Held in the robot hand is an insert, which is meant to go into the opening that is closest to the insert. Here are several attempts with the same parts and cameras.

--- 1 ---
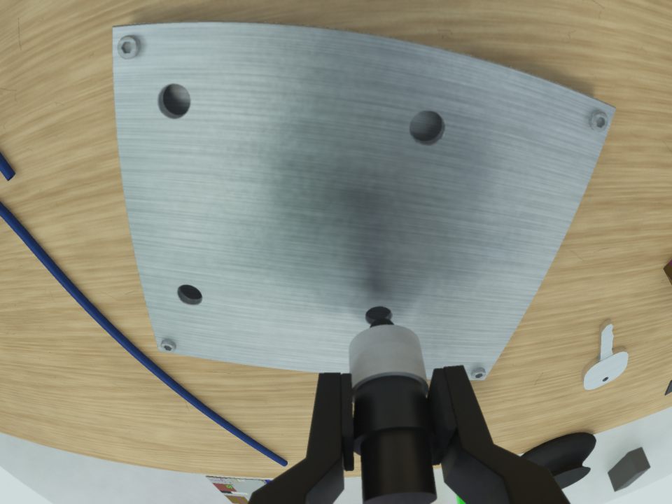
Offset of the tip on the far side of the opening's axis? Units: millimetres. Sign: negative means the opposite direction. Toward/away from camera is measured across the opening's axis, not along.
-2
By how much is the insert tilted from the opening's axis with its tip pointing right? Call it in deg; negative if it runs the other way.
0
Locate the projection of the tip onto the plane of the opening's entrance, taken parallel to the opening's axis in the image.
(380, 311)
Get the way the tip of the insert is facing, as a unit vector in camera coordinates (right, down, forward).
[-0.01, -0.60, 0.80]

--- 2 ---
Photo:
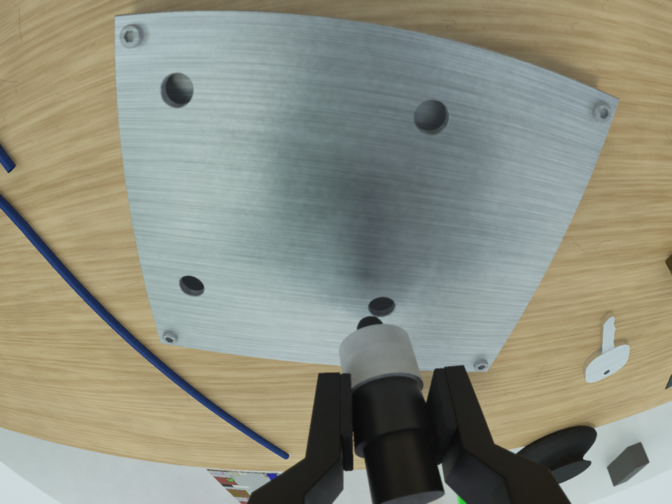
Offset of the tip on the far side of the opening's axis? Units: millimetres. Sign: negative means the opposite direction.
-1
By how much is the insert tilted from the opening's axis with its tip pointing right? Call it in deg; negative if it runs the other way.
-6
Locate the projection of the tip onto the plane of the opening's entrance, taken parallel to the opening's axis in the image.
(367, 305)
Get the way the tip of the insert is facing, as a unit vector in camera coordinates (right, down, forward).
[-0.12, -0.64, 0.76]

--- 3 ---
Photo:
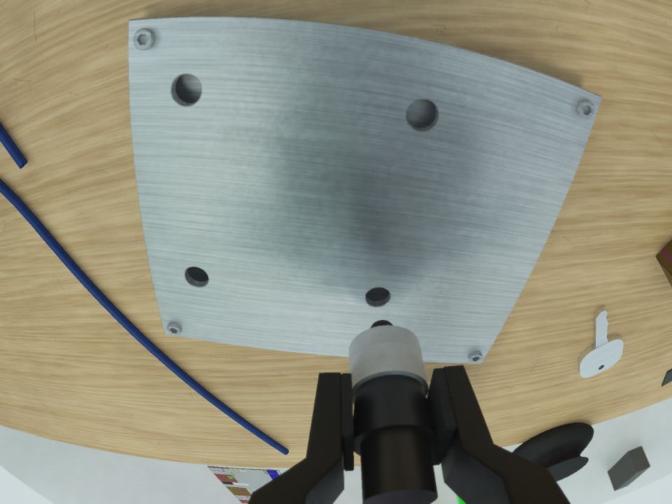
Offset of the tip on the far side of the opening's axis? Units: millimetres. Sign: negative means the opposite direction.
0
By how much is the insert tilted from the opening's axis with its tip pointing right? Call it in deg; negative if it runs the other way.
0
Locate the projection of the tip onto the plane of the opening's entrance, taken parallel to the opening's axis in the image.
(378, 297)
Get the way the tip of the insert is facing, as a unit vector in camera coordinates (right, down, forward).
[-0.01, -0.58, 0.82]

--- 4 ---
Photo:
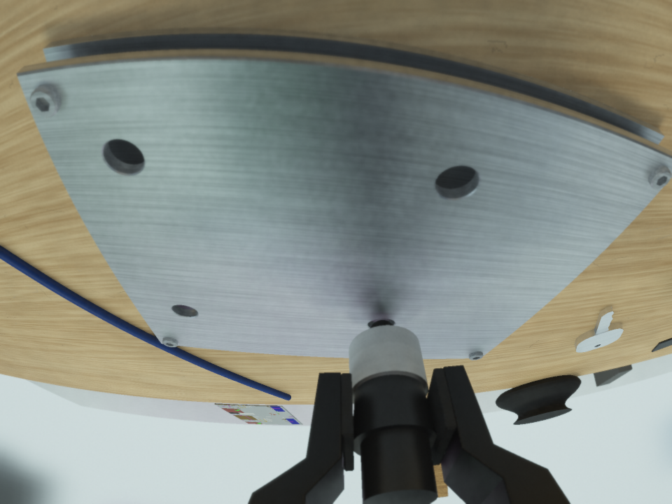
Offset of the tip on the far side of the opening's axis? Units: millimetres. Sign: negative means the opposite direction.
-2
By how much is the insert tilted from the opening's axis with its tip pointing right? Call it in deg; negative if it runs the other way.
-2
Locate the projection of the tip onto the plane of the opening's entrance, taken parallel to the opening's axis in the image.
(381, 322)
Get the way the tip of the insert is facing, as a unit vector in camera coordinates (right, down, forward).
[-0.01, -0.58, 0.82]

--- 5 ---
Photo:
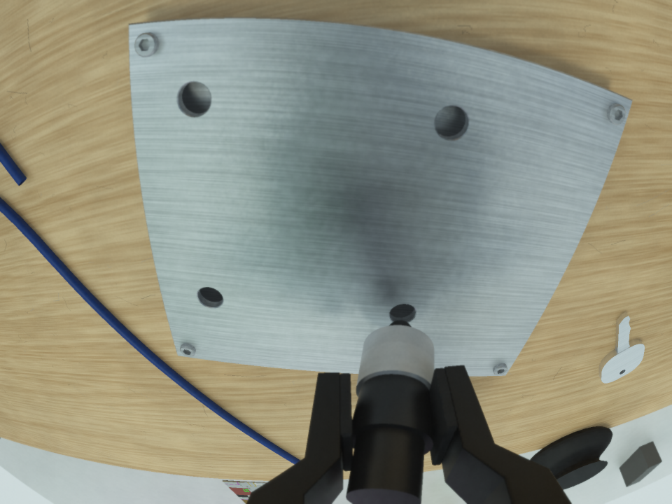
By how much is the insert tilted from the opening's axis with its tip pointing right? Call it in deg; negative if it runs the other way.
10
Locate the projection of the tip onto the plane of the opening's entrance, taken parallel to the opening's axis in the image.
(397, 314)
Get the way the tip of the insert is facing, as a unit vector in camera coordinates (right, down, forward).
[0.17, -0.57, 0.80]

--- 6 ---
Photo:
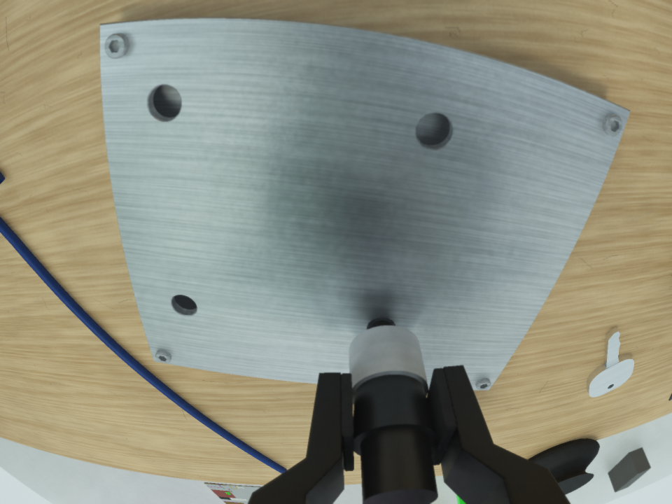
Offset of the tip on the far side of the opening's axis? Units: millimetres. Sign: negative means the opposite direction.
0
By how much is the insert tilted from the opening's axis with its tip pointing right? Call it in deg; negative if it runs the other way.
0
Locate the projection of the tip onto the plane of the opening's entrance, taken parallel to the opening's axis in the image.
(381, 327)
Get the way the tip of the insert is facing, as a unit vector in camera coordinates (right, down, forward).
[-0.01, -0.57, 0.82]

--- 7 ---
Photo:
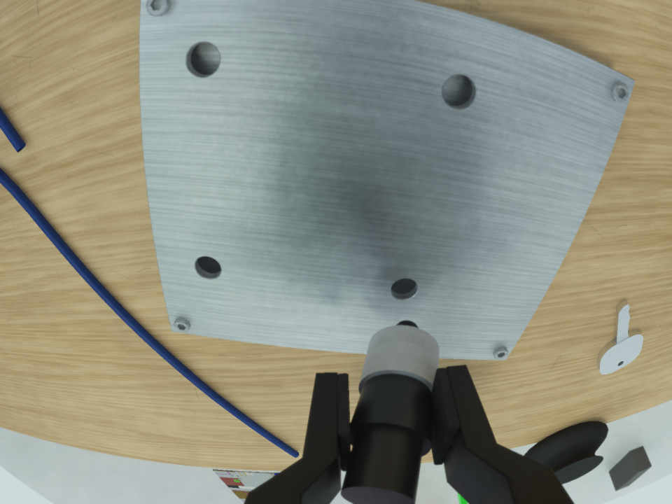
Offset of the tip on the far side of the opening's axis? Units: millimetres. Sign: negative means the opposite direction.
7
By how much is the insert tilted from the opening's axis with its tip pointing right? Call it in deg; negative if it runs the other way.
13
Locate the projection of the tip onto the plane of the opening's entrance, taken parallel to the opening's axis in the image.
(403, 307)
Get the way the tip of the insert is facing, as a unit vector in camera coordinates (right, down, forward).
[0.23, -0.57, 0.79]

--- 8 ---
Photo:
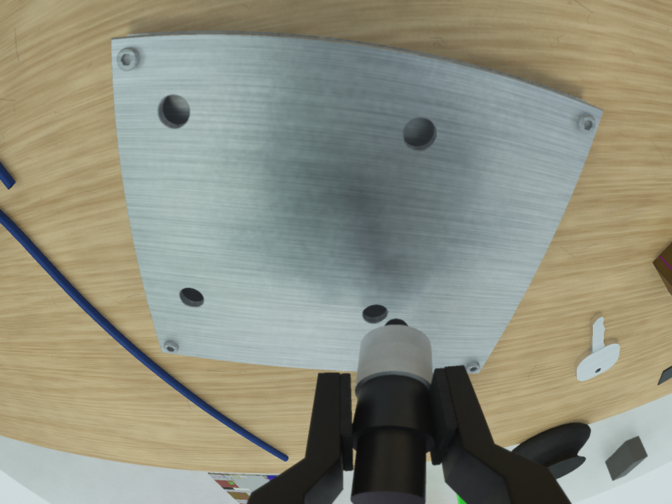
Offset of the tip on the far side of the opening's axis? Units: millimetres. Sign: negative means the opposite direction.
-3
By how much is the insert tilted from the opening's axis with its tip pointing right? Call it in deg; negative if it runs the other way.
9
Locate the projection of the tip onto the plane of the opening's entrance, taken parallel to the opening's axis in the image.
(392, 303)
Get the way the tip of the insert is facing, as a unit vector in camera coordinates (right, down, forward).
[0.12, -0.59, 0.80]
